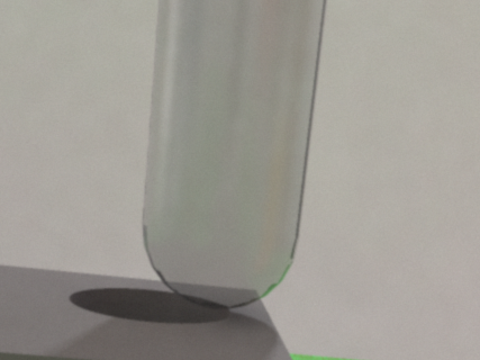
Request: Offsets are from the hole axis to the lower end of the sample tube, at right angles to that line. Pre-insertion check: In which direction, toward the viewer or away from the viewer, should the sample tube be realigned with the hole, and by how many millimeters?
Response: Away from the viewer, 2 mm
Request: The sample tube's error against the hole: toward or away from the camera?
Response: Toward
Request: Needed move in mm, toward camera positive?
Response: -2 mm
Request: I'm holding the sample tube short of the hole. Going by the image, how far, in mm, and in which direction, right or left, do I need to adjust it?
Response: 11 mm, left
